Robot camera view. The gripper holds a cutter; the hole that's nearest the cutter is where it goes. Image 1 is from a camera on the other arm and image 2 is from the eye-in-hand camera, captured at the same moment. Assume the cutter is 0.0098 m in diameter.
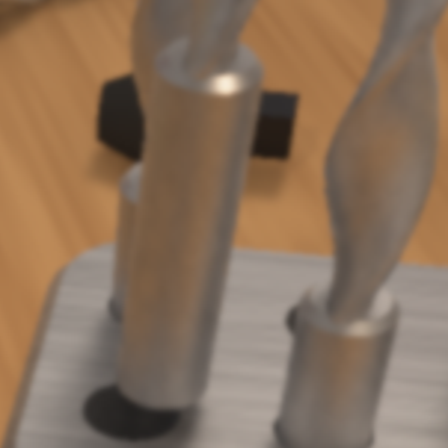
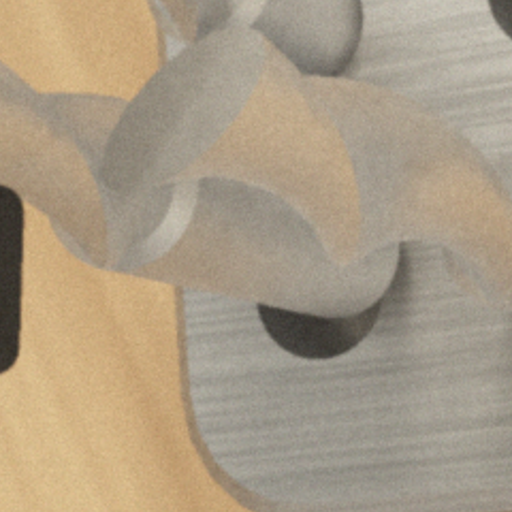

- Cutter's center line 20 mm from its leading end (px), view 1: (186, 215)
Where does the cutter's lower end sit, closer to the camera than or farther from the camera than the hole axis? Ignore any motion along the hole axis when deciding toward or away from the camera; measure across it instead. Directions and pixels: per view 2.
Closer
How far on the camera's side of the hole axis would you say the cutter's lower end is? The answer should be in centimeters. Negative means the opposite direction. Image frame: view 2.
0.18
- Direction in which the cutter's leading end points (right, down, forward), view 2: [0.26, 0.04, 0.96]
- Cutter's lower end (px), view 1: (160, 388)
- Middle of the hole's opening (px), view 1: (131, 411)
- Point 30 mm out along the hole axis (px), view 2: (112, 243)
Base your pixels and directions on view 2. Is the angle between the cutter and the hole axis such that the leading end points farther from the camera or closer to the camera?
Farther
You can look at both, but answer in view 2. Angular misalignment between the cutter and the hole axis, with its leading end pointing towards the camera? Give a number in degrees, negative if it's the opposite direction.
-2.3
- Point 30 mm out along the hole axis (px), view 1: (154, 139)
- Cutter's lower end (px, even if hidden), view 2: (340, 253)
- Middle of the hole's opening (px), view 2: (318, 290)
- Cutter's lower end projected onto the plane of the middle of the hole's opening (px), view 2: (349, 255)
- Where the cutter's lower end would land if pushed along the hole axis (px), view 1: (158, 401)
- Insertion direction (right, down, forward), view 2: [0.30, 0.04, 0.95]
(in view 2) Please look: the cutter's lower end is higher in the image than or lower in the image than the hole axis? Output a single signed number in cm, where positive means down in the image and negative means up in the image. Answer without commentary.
-0.31
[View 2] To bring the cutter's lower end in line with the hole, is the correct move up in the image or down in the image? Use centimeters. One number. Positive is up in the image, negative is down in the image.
-0.31
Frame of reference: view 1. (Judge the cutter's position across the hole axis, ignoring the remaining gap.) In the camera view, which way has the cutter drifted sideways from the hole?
To the right
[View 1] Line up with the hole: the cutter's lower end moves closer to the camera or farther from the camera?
Closer
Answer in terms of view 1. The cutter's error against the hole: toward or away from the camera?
Away
